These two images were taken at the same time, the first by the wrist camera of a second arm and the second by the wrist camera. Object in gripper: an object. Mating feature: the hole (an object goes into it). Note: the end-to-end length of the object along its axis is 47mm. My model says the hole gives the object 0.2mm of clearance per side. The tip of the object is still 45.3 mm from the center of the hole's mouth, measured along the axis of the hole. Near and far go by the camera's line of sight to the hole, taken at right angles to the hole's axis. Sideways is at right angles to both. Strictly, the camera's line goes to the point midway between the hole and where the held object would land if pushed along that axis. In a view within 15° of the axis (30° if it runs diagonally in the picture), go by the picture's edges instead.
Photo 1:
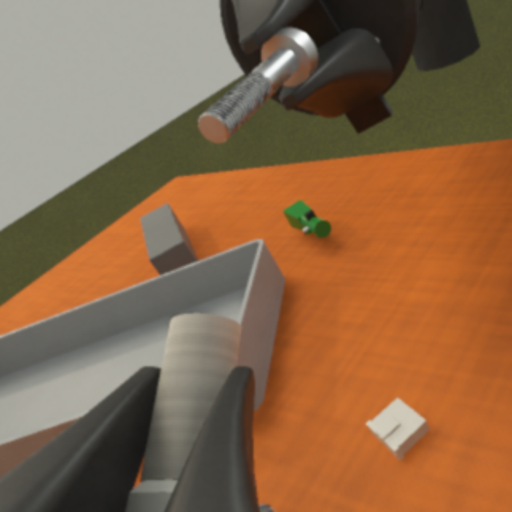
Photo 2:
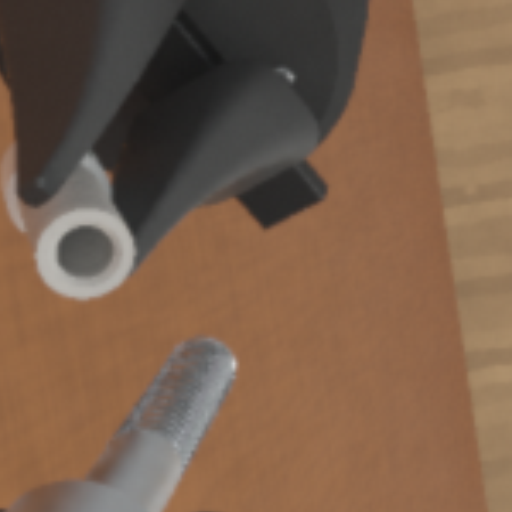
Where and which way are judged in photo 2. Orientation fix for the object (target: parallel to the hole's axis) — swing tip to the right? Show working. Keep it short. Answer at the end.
Tip at (204, 366)
30 mm back along its center line: (121, 497)
If it were straight, that would be at (275, 490)
The difference has a component of 140.3 px to the left
At about 11.12 px/mm, that's 140.3 / 11.12 = 12.6 mm
Its back end leans asin(12.6 / 30) = 25° that way, so its tip points to the right
Answer: no
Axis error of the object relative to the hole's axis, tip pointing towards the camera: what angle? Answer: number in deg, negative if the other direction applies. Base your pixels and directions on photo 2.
-11
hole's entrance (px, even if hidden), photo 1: (206, 324)
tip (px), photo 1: (212, 129)
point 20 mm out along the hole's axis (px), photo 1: (220, 237)
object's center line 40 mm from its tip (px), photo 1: (285, 61)
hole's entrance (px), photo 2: (86, 254)
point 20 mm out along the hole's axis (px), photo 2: (107, 301)
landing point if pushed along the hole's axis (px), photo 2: (134, 246)
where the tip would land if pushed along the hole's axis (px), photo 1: (177, 315)
